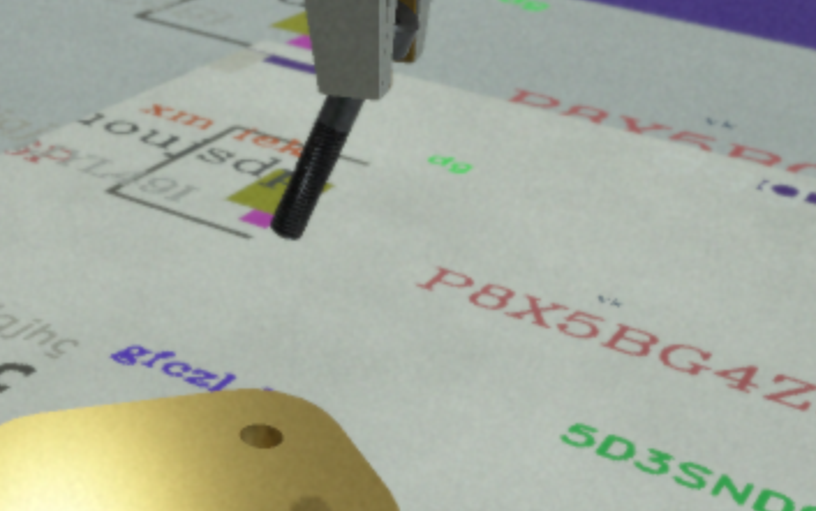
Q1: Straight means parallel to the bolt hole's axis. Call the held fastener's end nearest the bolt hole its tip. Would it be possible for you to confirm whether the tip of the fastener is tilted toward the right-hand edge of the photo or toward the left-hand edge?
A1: It is tilted toward the left-hand edge.
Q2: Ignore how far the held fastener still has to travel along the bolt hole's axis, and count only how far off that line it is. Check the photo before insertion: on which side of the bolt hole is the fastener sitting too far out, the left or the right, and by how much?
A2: The right, 0.8 mm
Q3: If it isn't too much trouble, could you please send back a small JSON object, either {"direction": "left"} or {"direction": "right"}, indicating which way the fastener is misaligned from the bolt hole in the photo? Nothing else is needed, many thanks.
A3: {"direction": "right"}
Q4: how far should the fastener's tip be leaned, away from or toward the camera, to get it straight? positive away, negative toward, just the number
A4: -9°
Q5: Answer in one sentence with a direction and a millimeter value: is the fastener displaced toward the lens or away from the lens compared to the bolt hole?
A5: It is displaced 13.1 mm away from the lens.
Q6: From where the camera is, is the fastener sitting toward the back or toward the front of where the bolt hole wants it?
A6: back
